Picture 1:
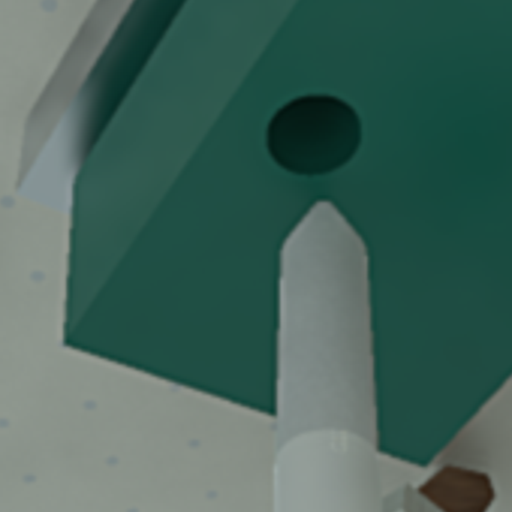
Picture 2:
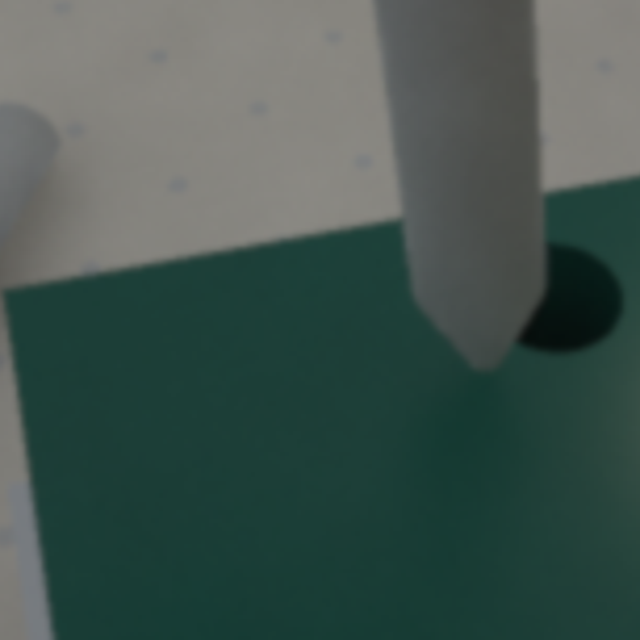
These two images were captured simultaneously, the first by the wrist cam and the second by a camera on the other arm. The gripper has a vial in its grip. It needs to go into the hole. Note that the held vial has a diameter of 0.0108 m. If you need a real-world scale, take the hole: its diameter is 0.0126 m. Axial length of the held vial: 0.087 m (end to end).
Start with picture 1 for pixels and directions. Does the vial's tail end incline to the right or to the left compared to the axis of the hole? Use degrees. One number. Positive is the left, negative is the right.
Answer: 7
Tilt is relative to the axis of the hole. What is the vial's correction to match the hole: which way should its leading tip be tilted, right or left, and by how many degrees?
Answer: Left, 7 degrees
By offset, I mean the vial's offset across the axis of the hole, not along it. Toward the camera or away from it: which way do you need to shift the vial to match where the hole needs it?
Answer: Toward
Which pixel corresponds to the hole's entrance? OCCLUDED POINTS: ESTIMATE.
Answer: (314, 135)
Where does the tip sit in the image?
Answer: (323, 209)
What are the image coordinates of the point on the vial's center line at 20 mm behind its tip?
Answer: (325, 310)
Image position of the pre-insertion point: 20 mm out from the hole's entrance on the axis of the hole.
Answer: (335, 230)
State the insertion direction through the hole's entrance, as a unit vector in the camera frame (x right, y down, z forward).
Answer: [-0.18, -0.60, 0.78]
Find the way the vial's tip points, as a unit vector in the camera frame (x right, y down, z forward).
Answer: [-0.06, -0.61, 0.79]
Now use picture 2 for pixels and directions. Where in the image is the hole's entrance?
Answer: (553, 297)
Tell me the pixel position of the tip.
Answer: (485, 358)
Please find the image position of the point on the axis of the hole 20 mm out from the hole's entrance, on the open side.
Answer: (573, 138)
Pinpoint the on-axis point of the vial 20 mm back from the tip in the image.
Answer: (470, 187)
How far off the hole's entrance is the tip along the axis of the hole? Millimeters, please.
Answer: 2.0 mm
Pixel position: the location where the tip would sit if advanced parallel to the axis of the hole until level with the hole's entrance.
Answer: (484, 372)
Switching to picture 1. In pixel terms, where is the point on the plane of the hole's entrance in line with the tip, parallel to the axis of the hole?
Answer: (321, 200)
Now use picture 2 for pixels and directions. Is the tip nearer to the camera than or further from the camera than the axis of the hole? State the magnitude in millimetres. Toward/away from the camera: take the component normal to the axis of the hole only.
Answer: Nearer, 9.1 mm
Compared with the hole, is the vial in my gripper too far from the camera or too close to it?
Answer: It's too close to the camera.
